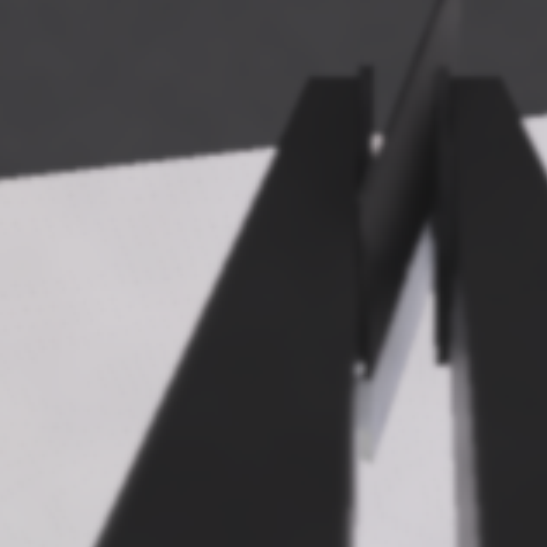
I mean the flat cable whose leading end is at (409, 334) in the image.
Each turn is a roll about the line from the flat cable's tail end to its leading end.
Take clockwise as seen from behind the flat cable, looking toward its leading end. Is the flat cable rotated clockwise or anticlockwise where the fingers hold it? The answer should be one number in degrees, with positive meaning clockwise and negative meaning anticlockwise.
16

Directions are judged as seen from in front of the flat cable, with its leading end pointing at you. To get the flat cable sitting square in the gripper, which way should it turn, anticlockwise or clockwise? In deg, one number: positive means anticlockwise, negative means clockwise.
-16

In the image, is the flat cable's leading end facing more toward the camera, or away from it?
Away

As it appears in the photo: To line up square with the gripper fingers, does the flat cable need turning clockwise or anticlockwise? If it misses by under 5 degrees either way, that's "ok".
Anticlockwise
